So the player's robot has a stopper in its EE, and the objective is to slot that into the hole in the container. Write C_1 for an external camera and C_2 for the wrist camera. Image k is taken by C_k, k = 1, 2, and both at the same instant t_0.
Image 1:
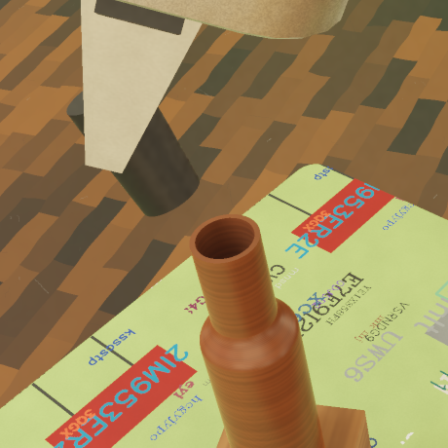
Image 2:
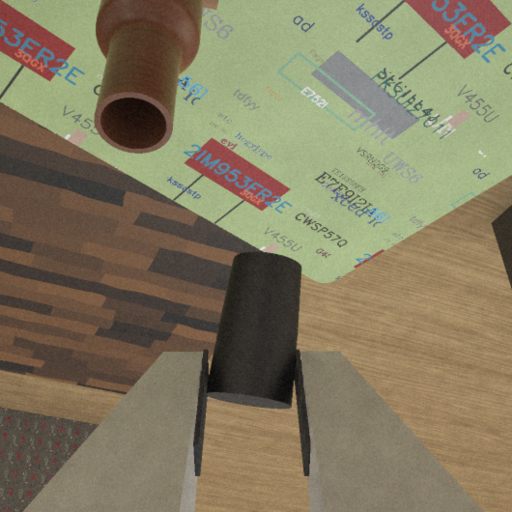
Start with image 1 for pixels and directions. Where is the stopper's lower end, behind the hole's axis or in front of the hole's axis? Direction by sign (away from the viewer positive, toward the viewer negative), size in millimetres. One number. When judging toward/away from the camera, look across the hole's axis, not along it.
-30.3

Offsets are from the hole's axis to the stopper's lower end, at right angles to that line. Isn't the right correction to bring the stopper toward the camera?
No

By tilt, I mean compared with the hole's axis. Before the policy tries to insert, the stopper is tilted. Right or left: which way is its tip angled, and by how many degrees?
Right, 16 degrees

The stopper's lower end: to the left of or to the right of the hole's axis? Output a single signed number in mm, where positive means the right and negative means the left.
-9.5

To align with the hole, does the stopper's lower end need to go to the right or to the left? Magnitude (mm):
9.5 mm right

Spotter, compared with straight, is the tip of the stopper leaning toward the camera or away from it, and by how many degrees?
Toward the camera, 13°

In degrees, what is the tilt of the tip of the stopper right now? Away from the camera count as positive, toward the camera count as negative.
-13°
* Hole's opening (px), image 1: [224, 238]
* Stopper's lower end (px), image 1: [171, 195]
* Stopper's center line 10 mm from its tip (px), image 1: [147, 159]
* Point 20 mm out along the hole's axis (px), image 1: [209, 180]
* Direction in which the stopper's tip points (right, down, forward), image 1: [0.45, 0.77, 0.45]
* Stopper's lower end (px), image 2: [267, 264]
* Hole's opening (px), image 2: [133, 124]
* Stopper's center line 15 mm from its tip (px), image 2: [257, 335]
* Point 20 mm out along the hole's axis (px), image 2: [124, 182]
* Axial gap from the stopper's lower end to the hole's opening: 42.0 mm
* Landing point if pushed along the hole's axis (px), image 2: [264, 128]
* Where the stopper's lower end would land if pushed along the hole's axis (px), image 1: [209, 327]
